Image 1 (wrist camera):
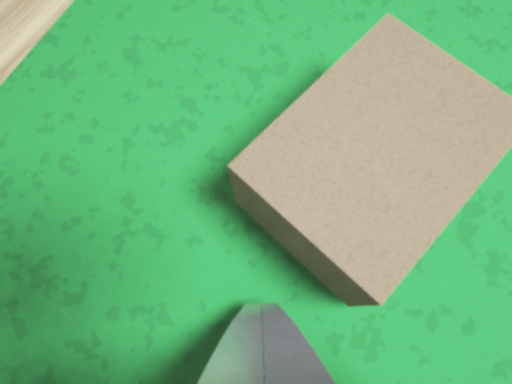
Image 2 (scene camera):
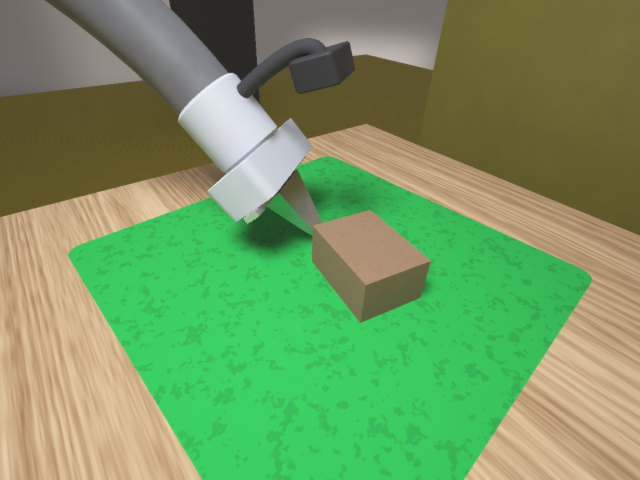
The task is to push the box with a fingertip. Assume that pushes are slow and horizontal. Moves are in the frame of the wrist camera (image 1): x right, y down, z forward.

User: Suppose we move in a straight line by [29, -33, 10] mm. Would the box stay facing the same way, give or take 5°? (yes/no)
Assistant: yes

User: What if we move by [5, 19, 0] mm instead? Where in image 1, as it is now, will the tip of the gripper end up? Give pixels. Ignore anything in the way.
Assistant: [273, 358]

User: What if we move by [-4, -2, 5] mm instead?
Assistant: [250, 298]

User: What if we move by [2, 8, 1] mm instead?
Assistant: [265, 327]

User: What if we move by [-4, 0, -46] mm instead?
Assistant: [247, 363]
